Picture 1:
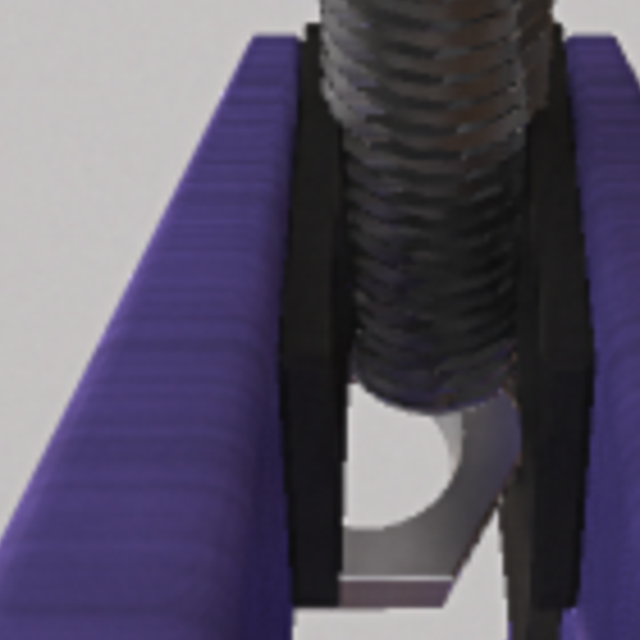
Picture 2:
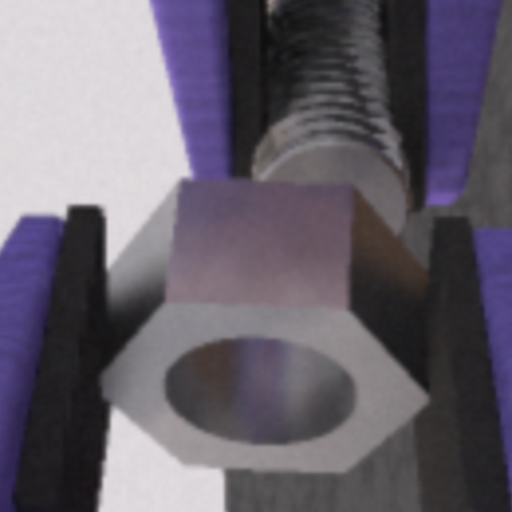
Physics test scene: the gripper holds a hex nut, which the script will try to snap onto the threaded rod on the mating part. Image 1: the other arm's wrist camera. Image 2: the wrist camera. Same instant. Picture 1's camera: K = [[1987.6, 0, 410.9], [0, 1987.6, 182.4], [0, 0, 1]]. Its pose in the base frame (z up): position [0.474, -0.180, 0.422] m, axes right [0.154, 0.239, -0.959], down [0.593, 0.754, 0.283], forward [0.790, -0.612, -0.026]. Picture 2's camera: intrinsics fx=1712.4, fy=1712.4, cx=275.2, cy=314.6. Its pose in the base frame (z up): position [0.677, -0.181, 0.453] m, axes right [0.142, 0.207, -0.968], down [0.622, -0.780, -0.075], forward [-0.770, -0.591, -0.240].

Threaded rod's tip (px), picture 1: [433, 339]
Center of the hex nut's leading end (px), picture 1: [365, 431]
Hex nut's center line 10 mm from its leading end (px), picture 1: [360, 469]
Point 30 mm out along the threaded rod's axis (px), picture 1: [431, 571]
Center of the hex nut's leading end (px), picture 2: [270, 269]
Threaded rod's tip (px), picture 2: [332, 208]
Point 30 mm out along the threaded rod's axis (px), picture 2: [341, 489]
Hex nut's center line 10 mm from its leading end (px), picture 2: [260, 391]
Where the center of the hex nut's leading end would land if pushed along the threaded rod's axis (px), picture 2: [271, 198]
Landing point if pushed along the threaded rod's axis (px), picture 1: [362, 353]
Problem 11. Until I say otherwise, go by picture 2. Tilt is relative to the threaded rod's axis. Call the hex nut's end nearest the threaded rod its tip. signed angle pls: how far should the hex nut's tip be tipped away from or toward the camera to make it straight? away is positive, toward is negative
+17°
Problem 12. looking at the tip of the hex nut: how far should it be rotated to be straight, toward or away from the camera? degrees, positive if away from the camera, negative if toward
+17°
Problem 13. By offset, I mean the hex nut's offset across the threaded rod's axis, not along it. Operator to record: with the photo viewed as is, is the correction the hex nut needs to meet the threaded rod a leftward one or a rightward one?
Rightward
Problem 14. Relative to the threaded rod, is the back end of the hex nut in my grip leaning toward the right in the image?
No
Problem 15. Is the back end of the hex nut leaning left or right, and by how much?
Left, 3°
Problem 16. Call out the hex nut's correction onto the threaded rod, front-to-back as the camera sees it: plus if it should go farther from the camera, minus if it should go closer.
+1 mm
